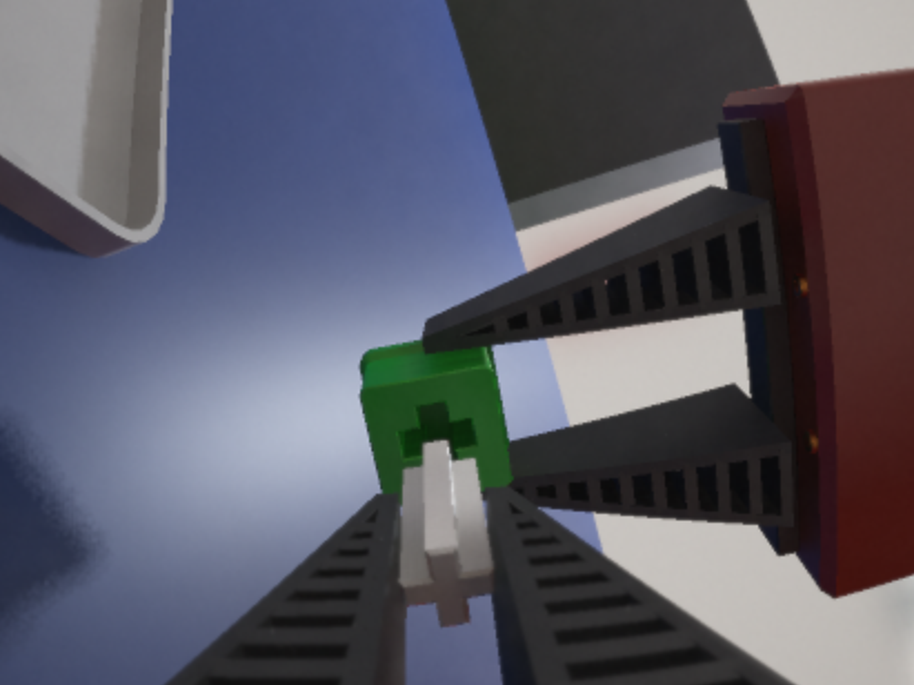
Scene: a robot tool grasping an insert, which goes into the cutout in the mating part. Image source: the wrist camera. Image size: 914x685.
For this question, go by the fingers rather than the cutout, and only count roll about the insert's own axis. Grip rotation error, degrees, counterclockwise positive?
+6°
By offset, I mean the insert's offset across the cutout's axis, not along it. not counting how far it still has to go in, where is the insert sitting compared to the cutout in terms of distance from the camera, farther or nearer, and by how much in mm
farther, 2 mm
